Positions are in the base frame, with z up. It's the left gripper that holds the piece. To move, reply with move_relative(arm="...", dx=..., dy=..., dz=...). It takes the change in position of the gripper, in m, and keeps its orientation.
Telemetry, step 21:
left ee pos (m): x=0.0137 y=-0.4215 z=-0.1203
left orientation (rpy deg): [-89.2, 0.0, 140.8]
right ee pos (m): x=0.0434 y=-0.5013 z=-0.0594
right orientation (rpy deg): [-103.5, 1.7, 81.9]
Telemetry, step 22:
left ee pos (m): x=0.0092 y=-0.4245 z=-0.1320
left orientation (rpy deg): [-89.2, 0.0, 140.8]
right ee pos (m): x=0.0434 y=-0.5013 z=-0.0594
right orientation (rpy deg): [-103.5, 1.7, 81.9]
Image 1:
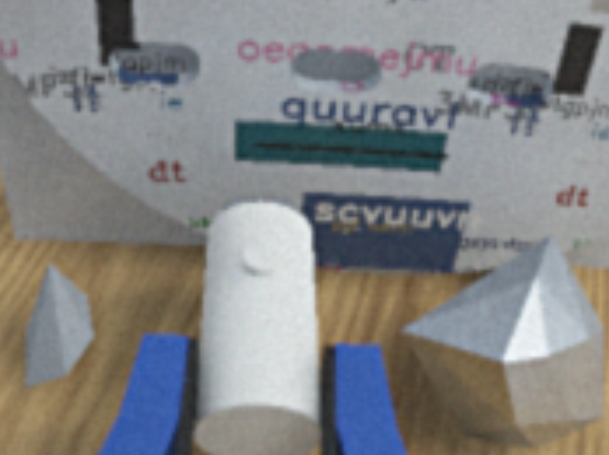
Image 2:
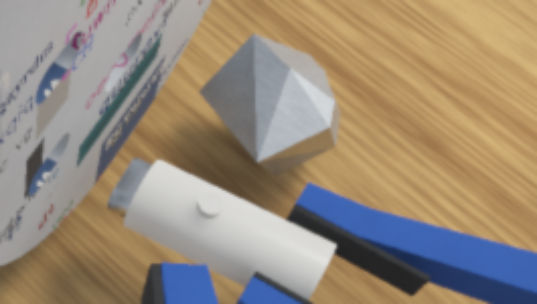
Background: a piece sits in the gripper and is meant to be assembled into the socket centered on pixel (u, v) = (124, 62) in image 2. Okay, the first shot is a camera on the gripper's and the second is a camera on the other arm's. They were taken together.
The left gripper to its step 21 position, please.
move_relative(arm="left", dx=0.0045, dy=0.0030, dz=0.0117)
